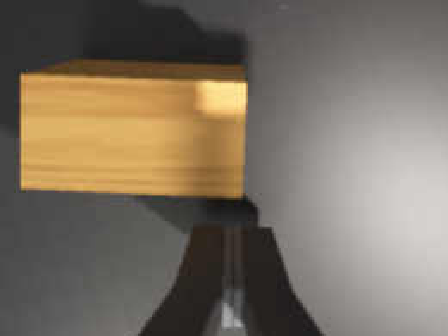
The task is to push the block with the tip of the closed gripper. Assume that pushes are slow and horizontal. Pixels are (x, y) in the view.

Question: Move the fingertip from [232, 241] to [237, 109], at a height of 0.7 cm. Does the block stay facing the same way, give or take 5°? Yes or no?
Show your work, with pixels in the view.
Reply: In the view, it goes mostly up.
The center of mass is at [147, 118]. Projected to the push's height, it's at [154, 109].
The push's line passes right of the center of mass.
Pushing up, right of the center of mass, turns it counterclockwise.
Answer: No
